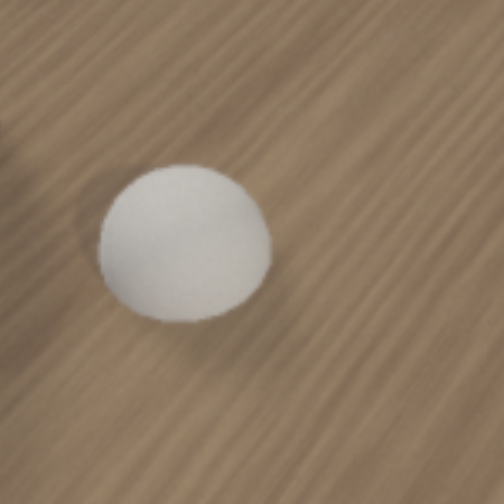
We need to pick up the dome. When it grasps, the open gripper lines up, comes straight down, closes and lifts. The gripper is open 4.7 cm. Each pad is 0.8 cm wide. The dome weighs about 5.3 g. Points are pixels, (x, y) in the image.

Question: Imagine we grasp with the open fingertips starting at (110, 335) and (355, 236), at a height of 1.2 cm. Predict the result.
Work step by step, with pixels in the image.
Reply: Way in: clear.
Between the pads: nothing. They close 0.5 cm to the side of it.
Answer: The fingers miss it, and close on air.
